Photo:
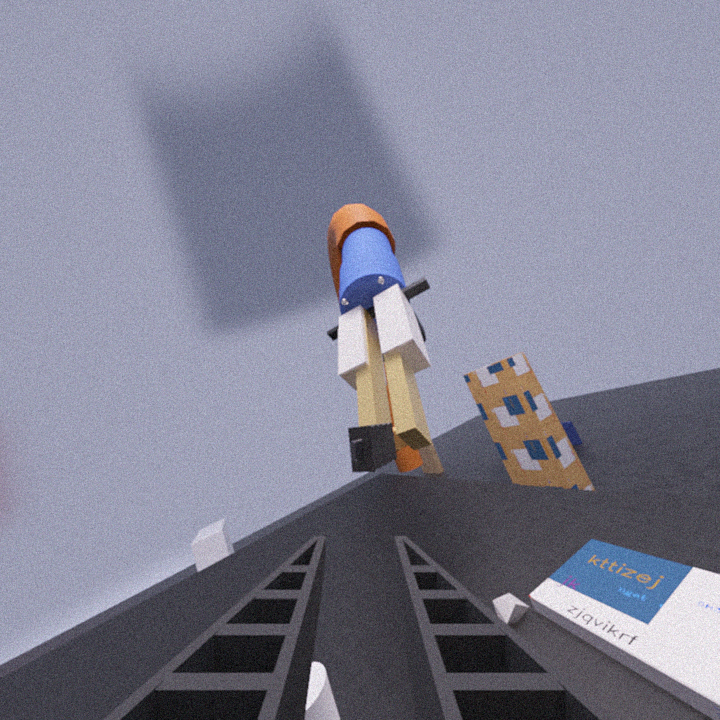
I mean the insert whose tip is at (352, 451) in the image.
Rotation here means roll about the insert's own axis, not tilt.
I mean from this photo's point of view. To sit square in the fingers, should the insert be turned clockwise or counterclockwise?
counterclockwise
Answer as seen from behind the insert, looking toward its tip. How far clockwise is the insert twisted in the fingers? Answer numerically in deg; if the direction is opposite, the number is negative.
-13
